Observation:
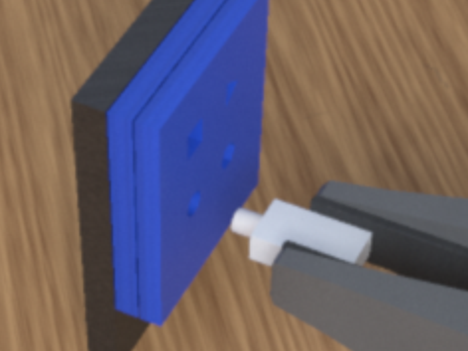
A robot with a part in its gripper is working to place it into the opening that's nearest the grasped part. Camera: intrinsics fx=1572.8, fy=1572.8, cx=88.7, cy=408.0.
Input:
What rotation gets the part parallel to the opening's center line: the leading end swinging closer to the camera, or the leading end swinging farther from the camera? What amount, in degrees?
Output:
0°
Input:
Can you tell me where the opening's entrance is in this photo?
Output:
(193, 204)
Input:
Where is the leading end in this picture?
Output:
(236, 219)
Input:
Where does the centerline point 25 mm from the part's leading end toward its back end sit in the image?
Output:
(353, 261)
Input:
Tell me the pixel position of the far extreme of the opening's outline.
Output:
(198, 205)
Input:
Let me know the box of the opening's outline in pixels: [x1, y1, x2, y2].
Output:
[187, 190, 200, 217]
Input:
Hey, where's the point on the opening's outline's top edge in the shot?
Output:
(198, 190)
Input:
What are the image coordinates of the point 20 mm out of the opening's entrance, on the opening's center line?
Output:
(284, 236)
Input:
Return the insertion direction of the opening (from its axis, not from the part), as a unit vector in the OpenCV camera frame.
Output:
[-0.87, -0.36, 0.32]
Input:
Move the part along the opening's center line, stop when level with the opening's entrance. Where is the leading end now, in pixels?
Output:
(193, 204)
